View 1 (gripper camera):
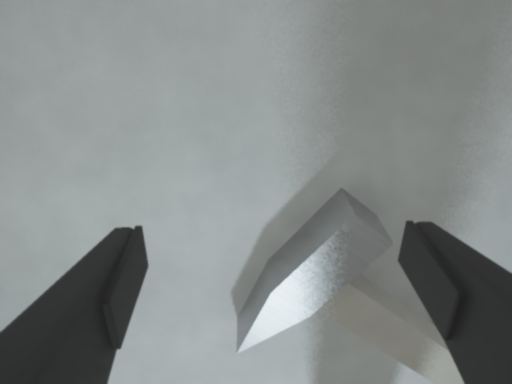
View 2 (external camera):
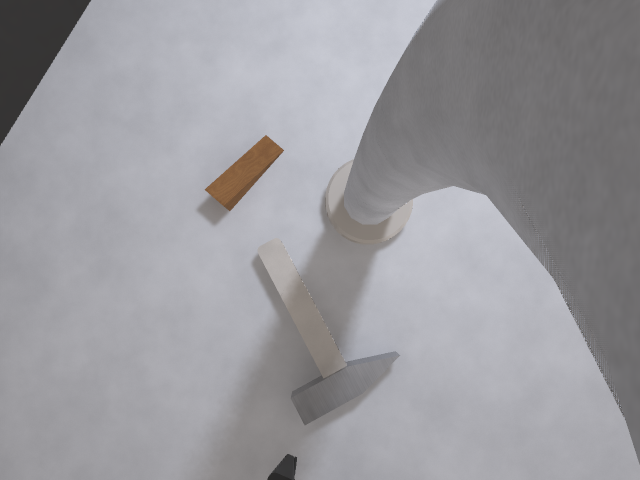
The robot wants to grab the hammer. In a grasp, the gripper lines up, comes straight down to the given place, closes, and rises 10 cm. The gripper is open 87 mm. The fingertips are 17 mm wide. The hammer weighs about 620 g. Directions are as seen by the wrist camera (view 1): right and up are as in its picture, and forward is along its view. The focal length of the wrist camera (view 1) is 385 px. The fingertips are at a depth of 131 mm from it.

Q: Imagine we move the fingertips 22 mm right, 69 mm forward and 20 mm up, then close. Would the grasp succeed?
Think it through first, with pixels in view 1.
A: Open fingertips: [226, 188] and [393, 186]
Their height above the table: 11 mm
Way in: clear.
The fingers overlap it by 18 mm from their tips.
They only catch its edge, so the first finger pushes it aside.
Answer: No

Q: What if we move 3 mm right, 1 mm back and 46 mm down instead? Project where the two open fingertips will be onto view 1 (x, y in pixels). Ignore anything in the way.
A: [154, 383] and [411, 375]

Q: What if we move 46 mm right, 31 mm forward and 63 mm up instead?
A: [278, 85] and [483, 83]
